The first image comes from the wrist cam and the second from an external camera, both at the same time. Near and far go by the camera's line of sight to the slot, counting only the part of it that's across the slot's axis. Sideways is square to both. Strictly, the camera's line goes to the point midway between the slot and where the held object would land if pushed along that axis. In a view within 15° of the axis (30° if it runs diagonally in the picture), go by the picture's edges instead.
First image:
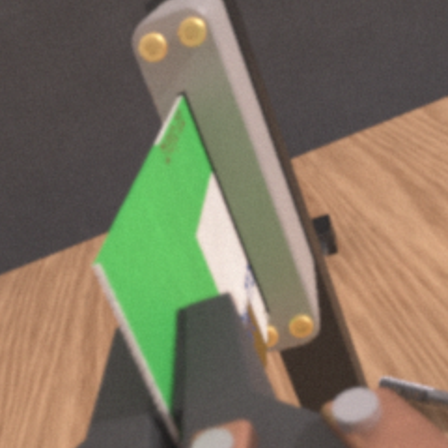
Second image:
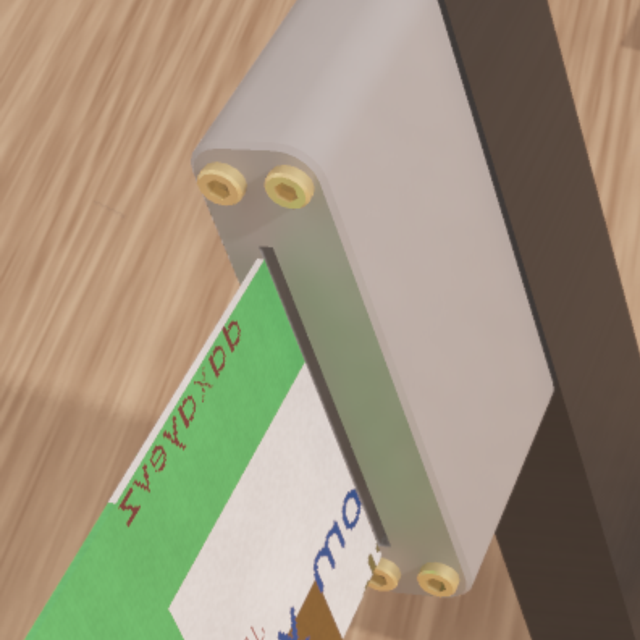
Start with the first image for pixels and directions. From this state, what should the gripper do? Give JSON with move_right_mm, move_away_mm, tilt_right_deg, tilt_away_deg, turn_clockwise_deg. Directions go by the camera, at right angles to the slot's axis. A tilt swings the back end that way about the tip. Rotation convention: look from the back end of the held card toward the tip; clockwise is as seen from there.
{"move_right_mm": 0.0, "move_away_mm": 0.0, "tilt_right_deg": 0, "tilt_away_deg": 0, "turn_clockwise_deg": 0}
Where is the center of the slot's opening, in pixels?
(226, 209)
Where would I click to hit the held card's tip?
(225, 212)
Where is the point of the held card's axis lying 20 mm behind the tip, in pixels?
(219, 247)
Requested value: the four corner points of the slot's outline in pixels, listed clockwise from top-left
(177, 95), (185, 92), (269, 311), (262, 313)
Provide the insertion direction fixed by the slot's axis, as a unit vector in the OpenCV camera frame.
[0.09, -0.43, 0.90]
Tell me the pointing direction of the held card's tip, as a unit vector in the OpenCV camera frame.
[0.09, -0.42, 0.90]
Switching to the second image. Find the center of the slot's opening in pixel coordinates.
(328, 406)
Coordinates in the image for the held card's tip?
(323, 415)
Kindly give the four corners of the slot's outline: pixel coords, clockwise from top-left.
(259, 249), (273, 249), (390, 545), (377, 543)
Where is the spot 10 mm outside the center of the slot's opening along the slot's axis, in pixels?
(296, 467)
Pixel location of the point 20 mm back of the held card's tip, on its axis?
(256, 541)
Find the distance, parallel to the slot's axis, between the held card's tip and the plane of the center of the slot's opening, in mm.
1.5 mm
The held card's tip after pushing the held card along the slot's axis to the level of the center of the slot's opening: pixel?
(328, 406)
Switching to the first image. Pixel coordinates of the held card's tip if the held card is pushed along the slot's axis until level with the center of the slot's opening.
(226, 209)
